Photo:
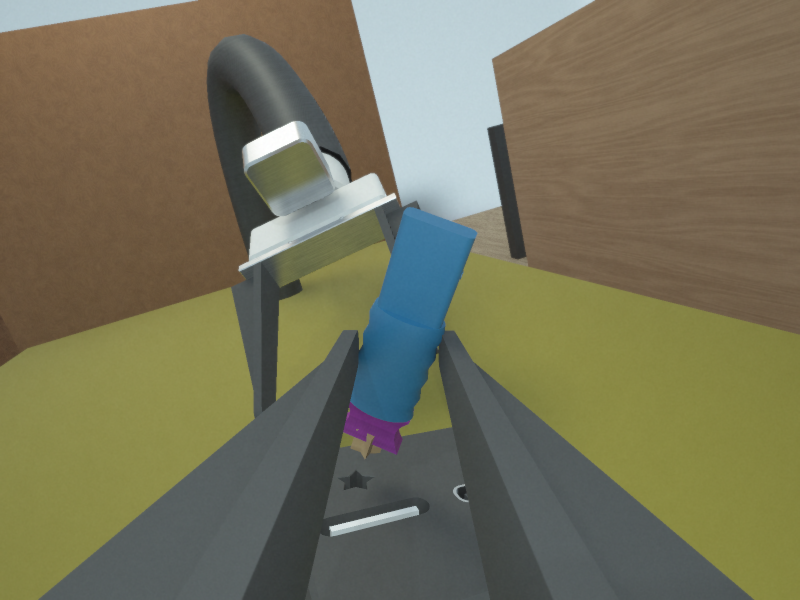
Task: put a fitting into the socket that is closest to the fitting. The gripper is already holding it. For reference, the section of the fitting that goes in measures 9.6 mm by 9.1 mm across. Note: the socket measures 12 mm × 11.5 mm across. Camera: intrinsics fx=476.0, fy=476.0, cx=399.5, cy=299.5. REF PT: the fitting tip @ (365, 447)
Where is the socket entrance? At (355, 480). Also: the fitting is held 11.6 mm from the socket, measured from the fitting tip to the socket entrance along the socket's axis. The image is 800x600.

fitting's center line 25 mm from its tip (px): (384, 390)
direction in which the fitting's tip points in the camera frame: [-0.26, 0.82, 0.51]
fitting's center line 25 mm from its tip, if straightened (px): (364, 372)
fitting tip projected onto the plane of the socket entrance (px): (365, 480)
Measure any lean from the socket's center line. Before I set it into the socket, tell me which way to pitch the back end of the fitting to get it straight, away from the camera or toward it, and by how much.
Away from the camera by 22°
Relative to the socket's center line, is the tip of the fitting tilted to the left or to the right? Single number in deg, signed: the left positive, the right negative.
13
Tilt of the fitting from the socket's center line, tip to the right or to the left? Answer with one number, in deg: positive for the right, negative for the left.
-13
